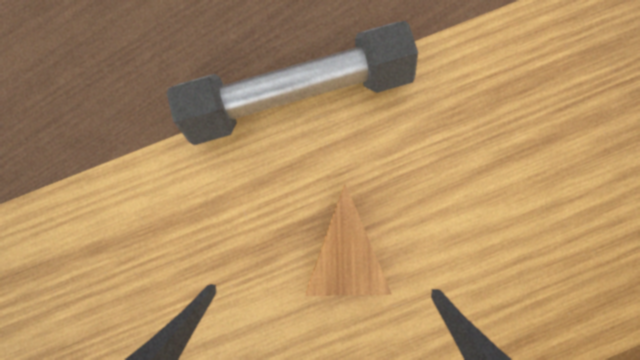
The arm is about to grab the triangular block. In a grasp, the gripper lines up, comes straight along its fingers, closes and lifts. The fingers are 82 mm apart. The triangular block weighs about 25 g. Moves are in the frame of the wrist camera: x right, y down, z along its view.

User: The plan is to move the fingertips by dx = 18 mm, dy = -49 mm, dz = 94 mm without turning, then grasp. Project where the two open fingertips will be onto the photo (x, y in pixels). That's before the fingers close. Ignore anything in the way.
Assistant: [288, 169] and [408, 171]

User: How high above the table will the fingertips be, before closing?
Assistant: 21 mm

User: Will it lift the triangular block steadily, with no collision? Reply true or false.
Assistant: false
